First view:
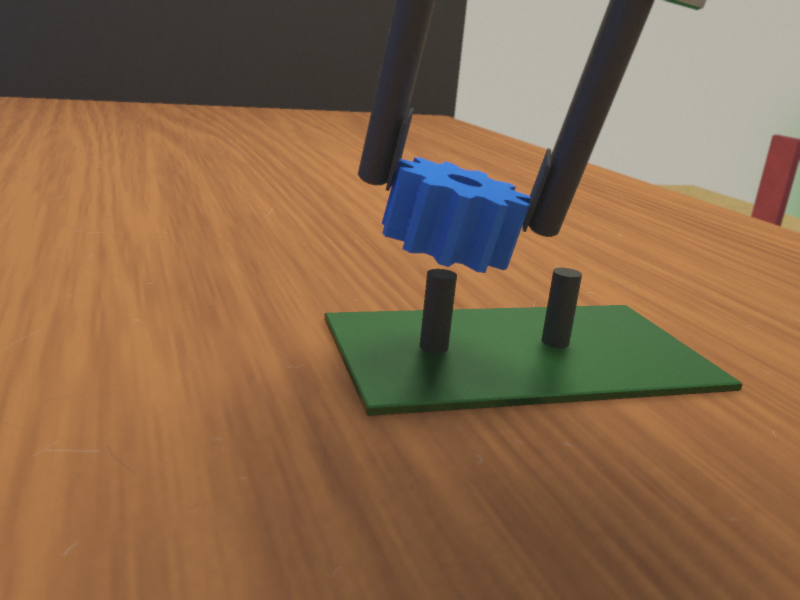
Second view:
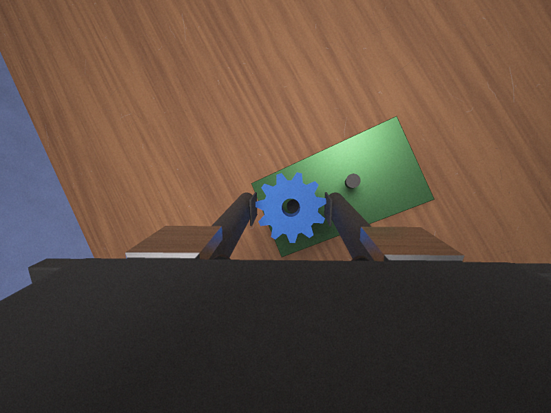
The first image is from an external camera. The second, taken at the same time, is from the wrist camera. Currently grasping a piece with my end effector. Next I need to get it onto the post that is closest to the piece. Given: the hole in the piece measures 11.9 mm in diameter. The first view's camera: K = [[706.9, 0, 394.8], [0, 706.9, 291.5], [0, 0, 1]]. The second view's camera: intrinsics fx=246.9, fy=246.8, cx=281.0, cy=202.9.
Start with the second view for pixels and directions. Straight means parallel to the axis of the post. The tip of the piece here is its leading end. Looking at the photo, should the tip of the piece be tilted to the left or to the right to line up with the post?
To the right.
